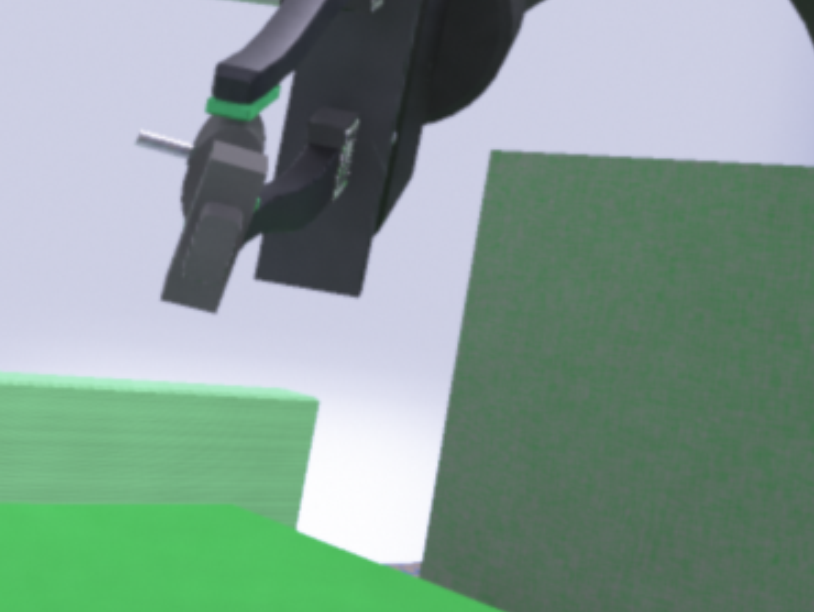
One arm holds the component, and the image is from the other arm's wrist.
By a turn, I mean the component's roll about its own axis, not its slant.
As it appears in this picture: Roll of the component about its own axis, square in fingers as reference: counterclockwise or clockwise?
Clockwise
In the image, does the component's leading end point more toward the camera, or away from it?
Toward
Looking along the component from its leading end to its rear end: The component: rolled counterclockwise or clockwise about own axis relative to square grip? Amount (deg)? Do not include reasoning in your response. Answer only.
Clockwise, 8°
